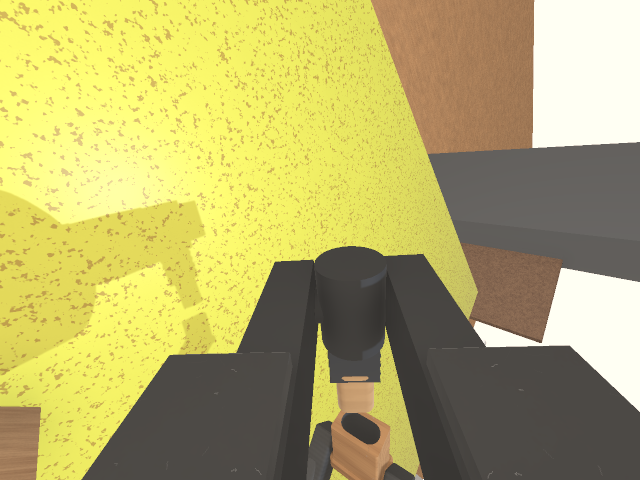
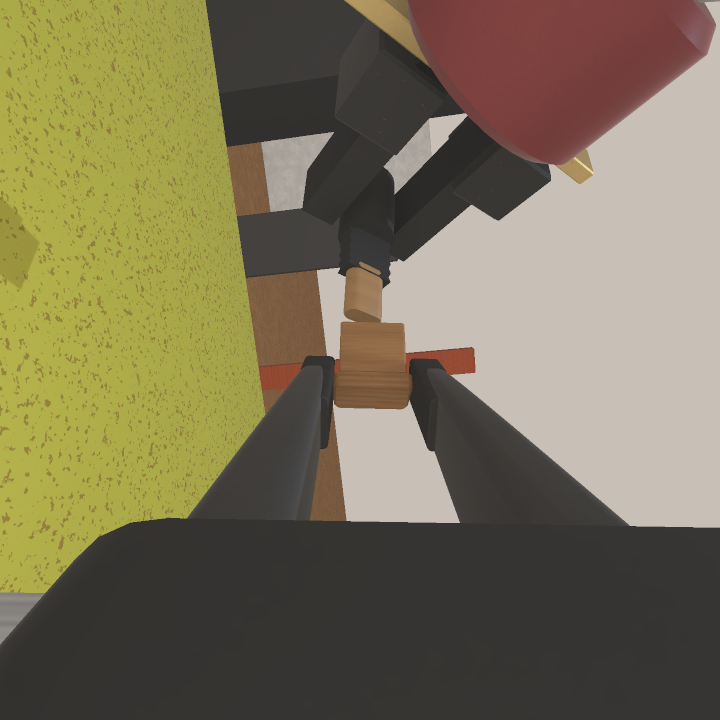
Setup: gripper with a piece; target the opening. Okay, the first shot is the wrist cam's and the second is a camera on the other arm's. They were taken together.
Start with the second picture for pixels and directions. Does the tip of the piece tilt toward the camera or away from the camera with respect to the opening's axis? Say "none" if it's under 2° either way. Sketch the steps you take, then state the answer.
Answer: Tip at [362, 318]
50 mm back along its center line: [367, 213]
If it were straight, that would be at [363, 219]
The difference has a component of 5.9 px toward the camera
At about 1.96 px/mm, that's 5.9 / 1.96 = 3.0 mm
Its back end leans asin(3.0 / 50) = 3° that way, so its tip points away from the camera
Answer: away
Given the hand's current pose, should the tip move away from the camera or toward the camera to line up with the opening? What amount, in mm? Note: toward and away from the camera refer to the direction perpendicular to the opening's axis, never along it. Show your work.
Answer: The second picture: tip at [362, 318], opening at [371, 334]
The first picture: tip at [355, 404], opening at [360, 426]
Let g be the gap along the axis, d the offset away from the second picture's camera, and s the offset to the right in the second picture
s ≈ -3.1 mm
In the second picture it looks 5.7 mm out along the axis: 0.82 g - 0.58 d - 0.01 s = 5.7
In the first picture it looks 7.5 mm out along the axis: 0.56 g + 0.71 d - 0.43 s = 7.5
Solving: g = 8.4 mm, d = 2.1 mm
Answer: 2.1 mm toward
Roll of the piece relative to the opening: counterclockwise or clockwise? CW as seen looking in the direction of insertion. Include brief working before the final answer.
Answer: Across its tip, its midline runs from [346, 311] to [378, 324]
Matched to the opening, that would run from [343, 317] to [382, 319]
So it's rolled about 32° counterclockwise
Answer: counterclockwise
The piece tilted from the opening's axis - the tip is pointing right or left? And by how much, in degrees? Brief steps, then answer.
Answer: Tip at [362, 318]
50 mm back along its center line: [367, 213]
If it were straight, that would be at [363, 219]
The difference has a component of 3.8 px right
At about 2.49 px/mm, that's 3.8 / 2.49 = 1.5 mm
Its back end leans asin(1.5 / 50) = 2° that way, so its tip points left
Answer: 2° left
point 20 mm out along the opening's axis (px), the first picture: [359, 390]
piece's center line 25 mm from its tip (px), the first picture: [353, 360]
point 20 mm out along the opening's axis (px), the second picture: [371, 288]
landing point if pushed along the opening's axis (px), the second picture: [362, 337]
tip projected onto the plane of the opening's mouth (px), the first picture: [356, 418]
